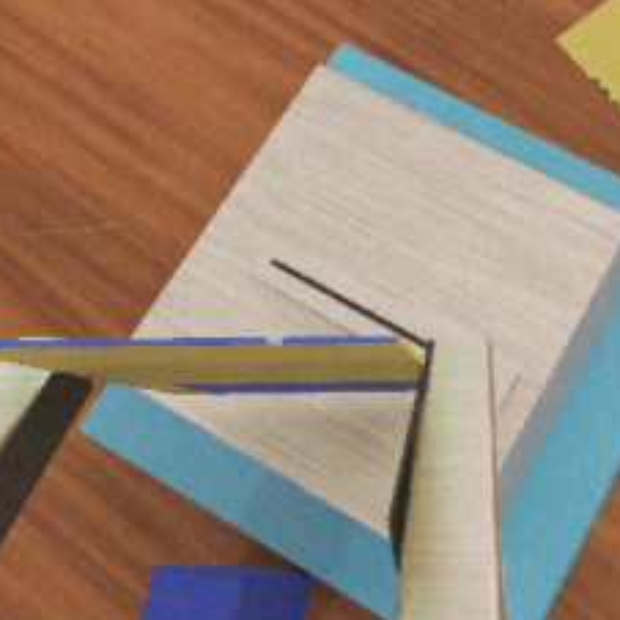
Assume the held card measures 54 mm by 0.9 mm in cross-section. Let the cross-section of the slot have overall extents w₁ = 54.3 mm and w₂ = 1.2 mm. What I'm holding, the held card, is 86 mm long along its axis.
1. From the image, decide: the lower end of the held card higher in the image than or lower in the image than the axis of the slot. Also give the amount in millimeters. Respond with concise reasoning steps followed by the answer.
Tip at (315, 390), slot at (378, 319)
Gap along the axis ≈ 4.5 mm
Pushed straight in, it lands at (322, 394)
Its miss has a component of 74.8 px down in the image
Scale that way ≈ 4.96 px/mm
Offset = 74.8 / 4.96 = 15.1 mm
Final answer: 15.1 mm lower
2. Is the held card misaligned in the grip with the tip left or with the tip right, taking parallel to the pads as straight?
Left
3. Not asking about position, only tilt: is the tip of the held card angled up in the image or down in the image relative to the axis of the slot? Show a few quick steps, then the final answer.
Tip at (315, 390)
50 mm back along its center line: (249, 368)
If it were straight, that would be at (217, 343)
The difference has a component of 24.4 px down in the image
At about 6.61 px/mm, that's 24.4 / 6.61 = 3.7 mm
Its back end leans asin(3.7 / 50) = 4° that way, so its tip points up in the image
Final answer: Up
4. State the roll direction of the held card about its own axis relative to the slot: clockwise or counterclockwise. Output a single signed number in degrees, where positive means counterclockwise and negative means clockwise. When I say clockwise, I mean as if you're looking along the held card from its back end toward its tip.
29
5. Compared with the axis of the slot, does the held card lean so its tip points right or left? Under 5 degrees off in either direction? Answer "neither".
Left
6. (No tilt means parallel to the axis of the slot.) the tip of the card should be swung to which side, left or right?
right
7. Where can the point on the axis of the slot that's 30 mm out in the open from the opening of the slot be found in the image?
(336, 284)
